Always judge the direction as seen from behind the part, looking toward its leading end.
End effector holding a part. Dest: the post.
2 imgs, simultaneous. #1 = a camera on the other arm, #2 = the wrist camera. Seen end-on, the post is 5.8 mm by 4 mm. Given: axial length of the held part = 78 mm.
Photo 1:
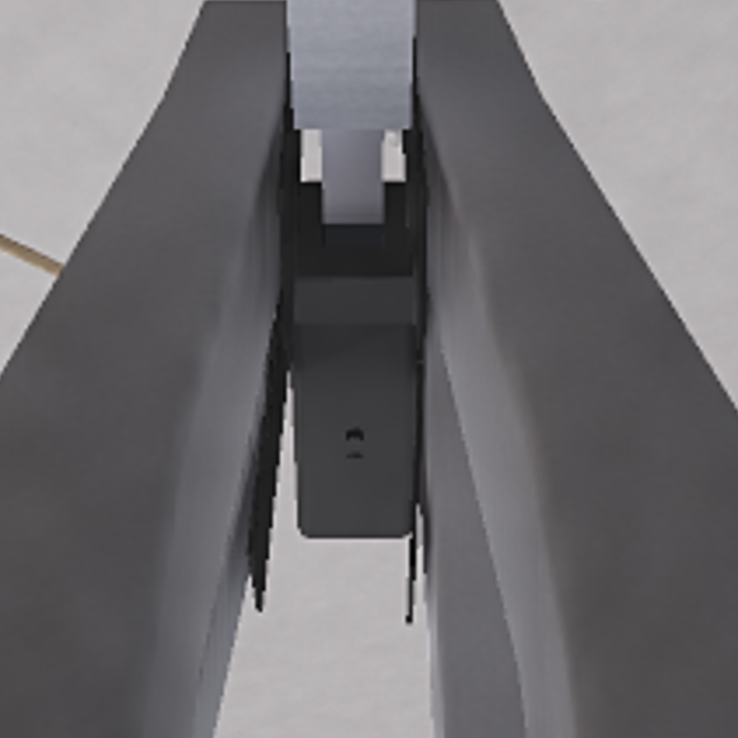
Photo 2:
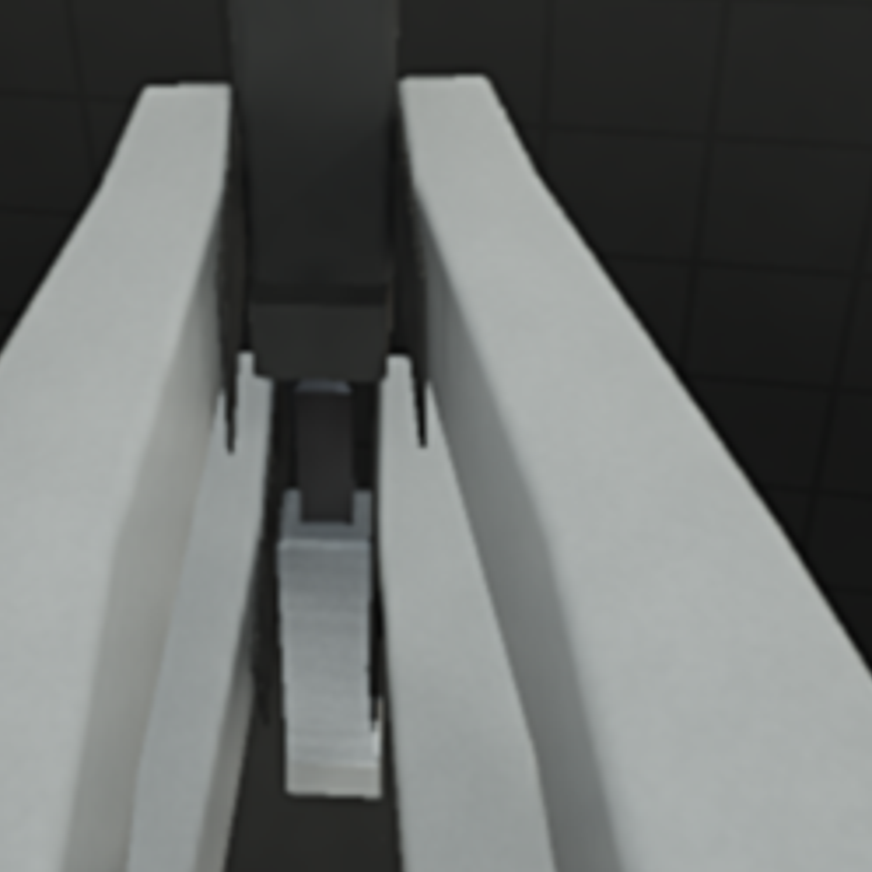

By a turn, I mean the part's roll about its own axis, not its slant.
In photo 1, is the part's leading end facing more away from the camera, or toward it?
Toward
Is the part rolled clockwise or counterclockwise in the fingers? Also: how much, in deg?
Clockwise, 4.8°
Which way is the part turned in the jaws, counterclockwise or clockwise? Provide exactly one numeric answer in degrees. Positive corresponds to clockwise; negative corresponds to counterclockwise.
4.8
